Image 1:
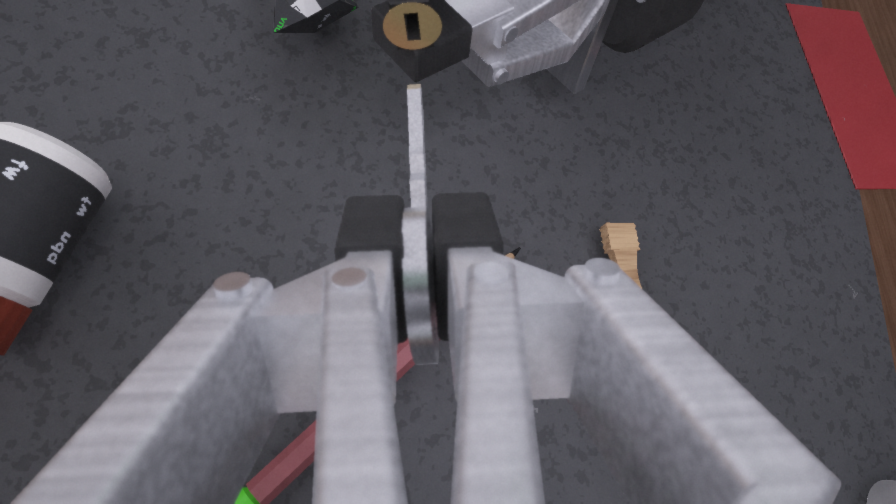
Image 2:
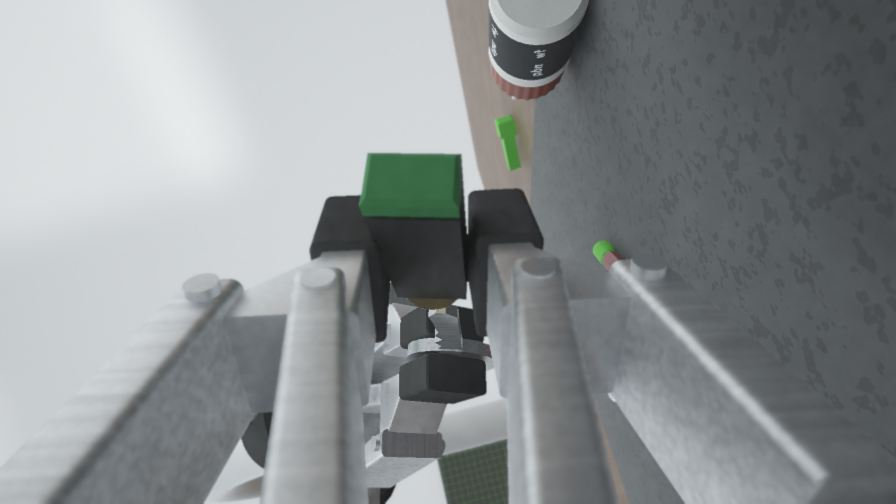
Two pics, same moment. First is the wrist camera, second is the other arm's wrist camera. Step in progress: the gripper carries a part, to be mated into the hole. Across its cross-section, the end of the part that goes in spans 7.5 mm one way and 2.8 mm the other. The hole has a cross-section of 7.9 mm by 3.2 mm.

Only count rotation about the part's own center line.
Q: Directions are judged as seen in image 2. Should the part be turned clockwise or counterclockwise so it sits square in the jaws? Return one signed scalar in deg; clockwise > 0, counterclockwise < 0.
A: -5
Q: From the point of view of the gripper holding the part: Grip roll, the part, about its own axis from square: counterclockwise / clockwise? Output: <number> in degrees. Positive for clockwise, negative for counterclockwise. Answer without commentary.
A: -5
